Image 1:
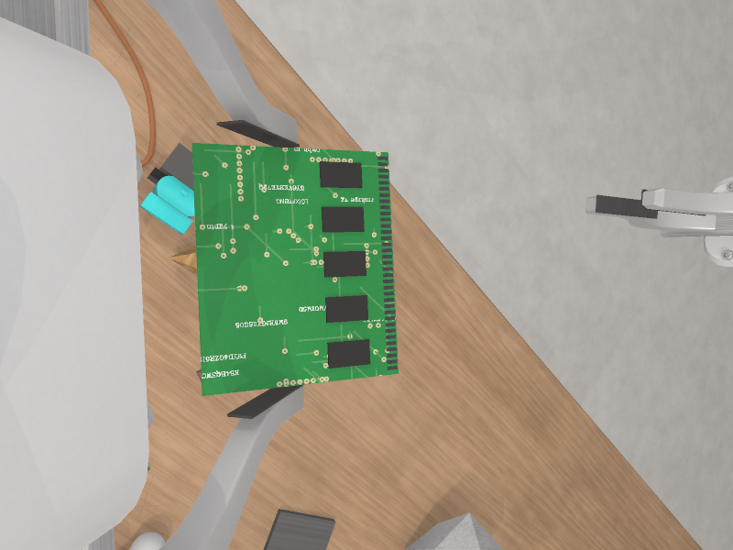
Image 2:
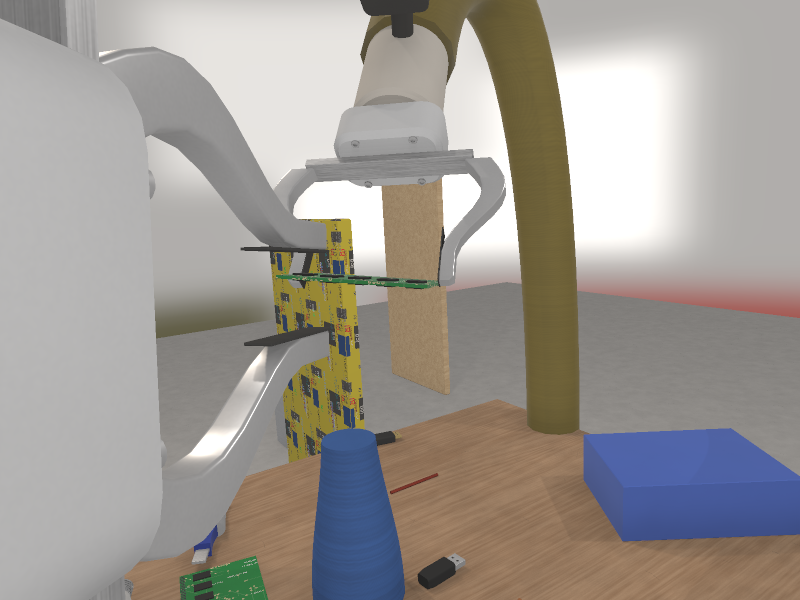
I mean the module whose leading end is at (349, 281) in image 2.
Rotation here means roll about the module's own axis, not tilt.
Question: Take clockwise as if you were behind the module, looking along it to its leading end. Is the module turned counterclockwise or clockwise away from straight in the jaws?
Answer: Counterclockwise
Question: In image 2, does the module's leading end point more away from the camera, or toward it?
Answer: Toward
